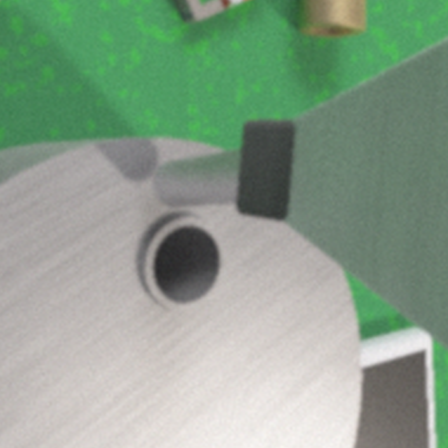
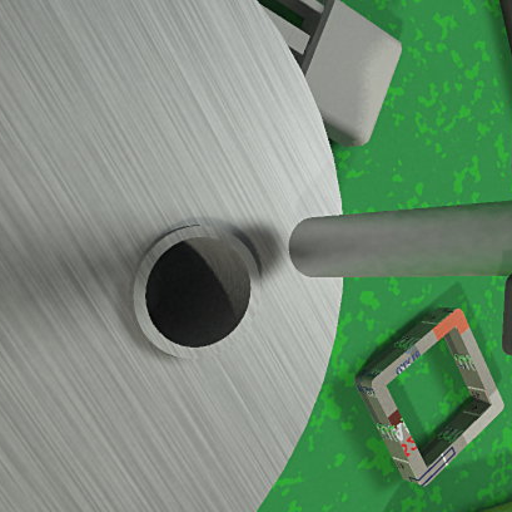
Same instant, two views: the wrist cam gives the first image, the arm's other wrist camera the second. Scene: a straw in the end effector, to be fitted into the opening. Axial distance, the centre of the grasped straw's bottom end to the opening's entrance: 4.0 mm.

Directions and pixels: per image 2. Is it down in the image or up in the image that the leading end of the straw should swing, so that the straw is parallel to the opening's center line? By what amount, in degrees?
Up, 3 deg
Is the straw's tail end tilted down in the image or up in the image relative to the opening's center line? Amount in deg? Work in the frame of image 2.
Up, 3 deg
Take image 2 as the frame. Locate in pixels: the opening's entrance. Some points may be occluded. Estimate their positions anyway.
(200, 292)
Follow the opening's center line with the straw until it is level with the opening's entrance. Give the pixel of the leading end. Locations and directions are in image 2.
(299, 246)
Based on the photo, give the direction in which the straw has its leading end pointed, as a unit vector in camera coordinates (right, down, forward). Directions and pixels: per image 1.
[-0.57, 0.10, 0.81]
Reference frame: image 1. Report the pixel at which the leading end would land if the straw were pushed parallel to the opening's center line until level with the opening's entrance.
(164, 183)
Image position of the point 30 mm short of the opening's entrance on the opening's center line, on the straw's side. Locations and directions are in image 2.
(317, 306)
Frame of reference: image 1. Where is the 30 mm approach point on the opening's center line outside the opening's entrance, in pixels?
(282, 284)
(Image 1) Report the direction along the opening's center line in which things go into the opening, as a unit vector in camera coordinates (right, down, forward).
[-0.61, 0.02, 0.79]
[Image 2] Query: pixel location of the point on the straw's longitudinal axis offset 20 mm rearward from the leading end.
(405, 242)
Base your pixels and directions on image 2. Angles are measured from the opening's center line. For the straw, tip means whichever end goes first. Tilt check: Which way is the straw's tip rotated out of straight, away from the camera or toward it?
The tip is rotated 4° toward the camera.
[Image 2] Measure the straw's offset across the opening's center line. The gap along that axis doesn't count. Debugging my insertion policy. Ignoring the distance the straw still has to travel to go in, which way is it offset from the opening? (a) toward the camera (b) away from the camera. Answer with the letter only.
b
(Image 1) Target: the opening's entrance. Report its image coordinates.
(187, 264)
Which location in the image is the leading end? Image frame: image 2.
(314, 247)
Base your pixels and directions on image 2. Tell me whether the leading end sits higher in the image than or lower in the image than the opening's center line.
Higher
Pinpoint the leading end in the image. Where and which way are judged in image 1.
(174, 183)
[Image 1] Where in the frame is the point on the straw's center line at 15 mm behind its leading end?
(215, 179)
